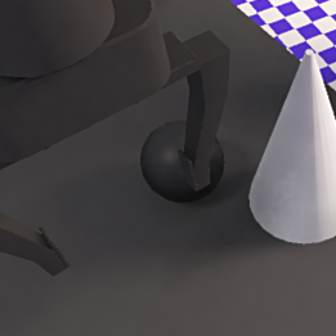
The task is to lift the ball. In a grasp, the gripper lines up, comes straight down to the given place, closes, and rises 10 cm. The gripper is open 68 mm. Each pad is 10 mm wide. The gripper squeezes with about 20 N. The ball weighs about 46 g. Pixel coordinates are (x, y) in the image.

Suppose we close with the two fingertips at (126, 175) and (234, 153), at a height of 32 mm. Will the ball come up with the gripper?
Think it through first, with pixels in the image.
Way in: clear.
The fingers overlap it by 20 mm from their tips.
Width at the pads: 50 mm
Once gripped, the pads press on it about 10° from head-on.
Weight: about 46 g
Center of mass: (183, 161), 7 mm horizontally from the middle of where it's gripped
The pads can hold that.
Answer: Yes.
